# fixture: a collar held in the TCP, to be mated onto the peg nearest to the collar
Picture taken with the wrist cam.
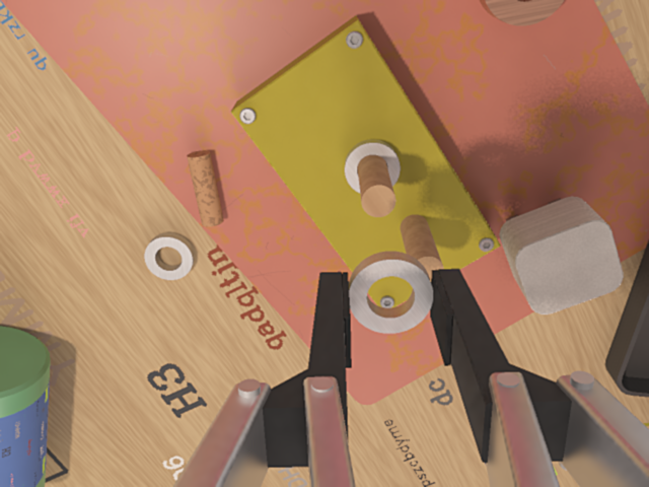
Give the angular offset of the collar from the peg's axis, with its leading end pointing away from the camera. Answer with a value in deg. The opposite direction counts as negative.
1
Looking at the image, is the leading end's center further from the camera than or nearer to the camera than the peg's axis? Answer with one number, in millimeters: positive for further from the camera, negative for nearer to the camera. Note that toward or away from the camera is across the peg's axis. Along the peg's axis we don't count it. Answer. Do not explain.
2.0
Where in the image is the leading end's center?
[389, 287]
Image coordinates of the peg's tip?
[378, 201]
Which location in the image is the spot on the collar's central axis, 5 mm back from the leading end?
[390, 295]
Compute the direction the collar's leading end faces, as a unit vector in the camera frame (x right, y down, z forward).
[0.01, -0.42, 0.91]
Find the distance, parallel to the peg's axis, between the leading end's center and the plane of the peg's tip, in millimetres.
65.2 mm
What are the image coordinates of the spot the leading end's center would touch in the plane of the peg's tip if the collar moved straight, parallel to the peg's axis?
[374, 206]
